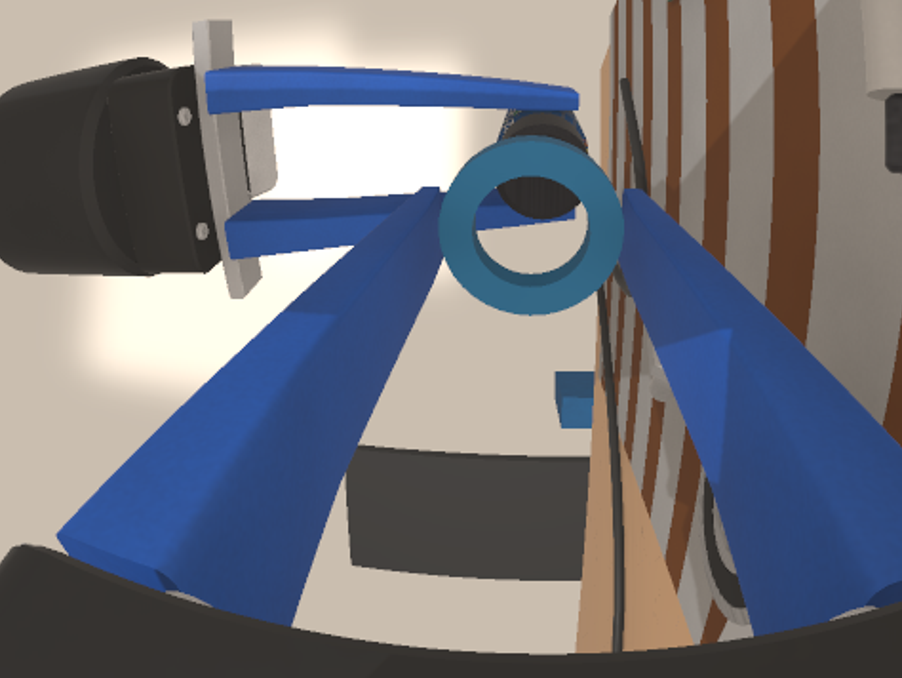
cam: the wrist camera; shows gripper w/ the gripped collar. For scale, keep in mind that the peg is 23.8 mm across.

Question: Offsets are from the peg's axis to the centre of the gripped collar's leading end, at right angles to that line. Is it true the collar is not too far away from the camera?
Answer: No
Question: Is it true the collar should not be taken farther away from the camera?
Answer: Yes
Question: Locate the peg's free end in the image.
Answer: (543, 174)
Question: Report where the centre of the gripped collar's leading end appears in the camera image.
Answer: (531, 222)
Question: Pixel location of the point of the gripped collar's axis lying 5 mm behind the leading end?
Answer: (531, 230)
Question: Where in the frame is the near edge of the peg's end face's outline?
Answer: (542, 133)
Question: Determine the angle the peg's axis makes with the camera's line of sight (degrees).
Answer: 14°
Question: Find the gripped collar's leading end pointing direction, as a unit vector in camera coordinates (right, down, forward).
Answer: [0.02, -0.37, 0.93]
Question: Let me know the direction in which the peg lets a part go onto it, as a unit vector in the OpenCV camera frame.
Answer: [0.02, -0.37, 0.93]
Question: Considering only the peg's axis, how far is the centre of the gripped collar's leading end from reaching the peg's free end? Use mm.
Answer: Unclear from nearly end-on: probably 0 to 12 mm. A look from the side would settle it.
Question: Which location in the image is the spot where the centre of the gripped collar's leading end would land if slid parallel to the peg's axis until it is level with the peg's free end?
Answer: (531, 216)
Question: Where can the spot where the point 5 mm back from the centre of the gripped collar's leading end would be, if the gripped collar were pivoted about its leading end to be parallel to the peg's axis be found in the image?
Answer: (531, 230)
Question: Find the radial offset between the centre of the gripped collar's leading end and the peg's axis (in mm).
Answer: 11 mm
